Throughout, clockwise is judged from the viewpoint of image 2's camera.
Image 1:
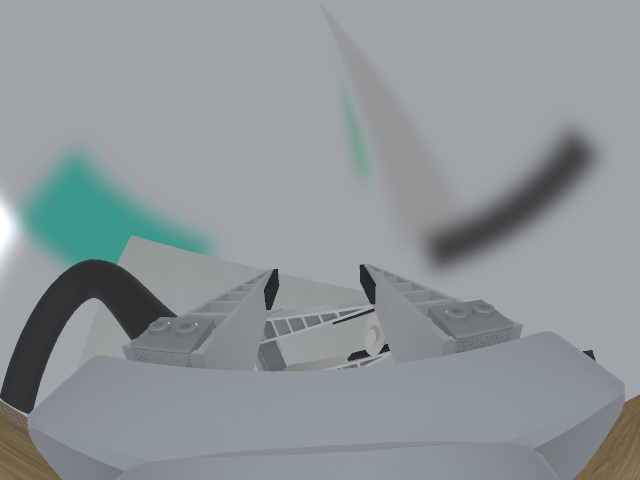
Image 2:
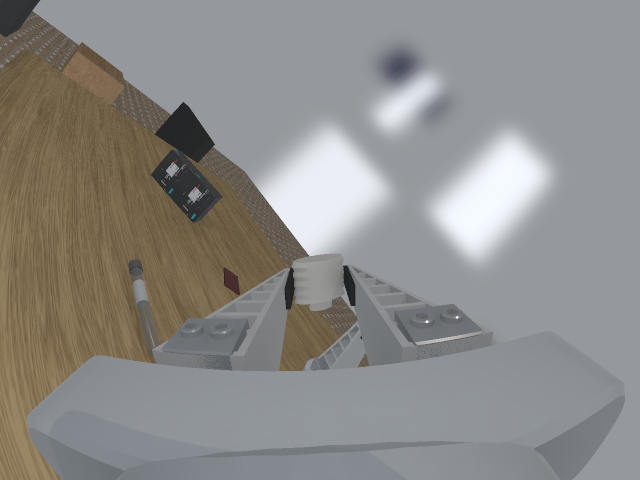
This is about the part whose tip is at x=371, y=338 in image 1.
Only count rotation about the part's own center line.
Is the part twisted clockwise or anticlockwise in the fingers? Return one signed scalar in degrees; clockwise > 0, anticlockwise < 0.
-27
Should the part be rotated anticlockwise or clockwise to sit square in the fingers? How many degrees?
27° clockwise
